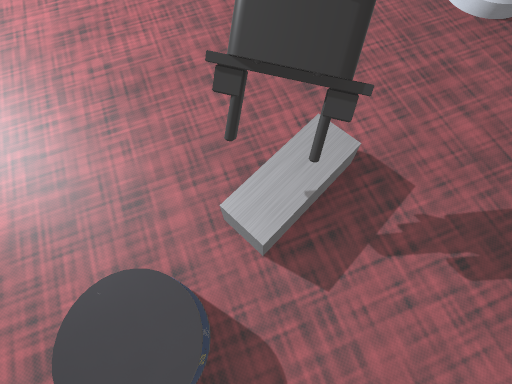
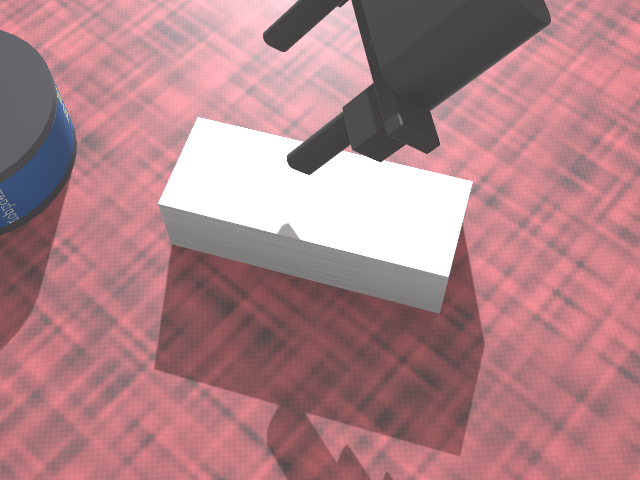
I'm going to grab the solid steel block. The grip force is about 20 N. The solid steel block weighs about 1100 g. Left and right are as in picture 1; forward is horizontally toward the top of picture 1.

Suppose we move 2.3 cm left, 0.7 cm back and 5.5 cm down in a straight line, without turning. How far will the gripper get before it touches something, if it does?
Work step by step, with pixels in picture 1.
Path of the gripper's tip: [271, 149] to [239, 195]
Height above the table: 6.6 cm to 1.1 cm
After 3.6 cm, a finger hits the solid steel block at [288, 185].
Answer: About 3.6 cm
